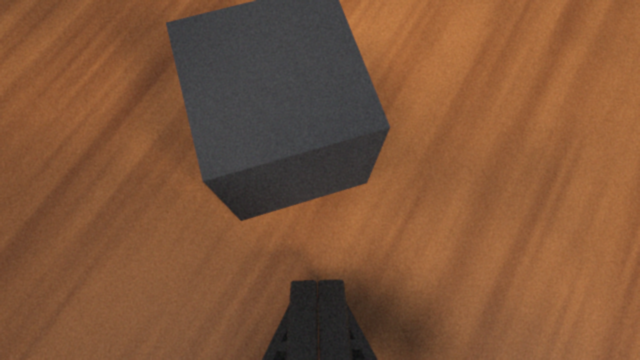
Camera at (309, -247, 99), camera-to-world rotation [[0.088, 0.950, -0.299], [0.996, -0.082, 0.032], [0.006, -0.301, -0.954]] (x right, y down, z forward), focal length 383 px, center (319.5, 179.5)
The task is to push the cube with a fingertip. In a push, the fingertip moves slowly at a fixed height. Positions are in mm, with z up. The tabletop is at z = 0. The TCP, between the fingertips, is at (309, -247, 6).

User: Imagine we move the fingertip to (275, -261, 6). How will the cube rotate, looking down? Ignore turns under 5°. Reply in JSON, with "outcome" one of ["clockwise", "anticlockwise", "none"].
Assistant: {"outcome": "clockwise"}

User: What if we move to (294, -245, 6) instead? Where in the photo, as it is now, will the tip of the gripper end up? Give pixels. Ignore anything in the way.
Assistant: (319, 235)
